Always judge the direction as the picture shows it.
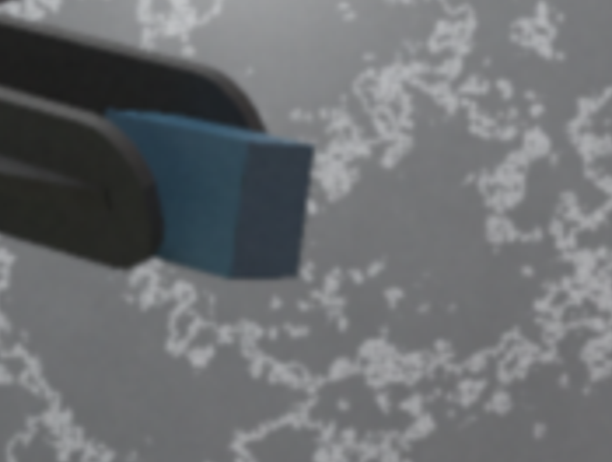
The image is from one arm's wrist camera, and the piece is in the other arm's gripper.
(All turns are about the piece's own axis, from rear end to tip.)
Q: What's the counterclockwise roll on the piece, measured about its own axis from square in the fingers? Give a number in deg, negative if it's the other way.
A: -24

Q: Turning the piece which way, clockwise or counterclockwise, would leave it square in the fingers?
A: Counterclockwise
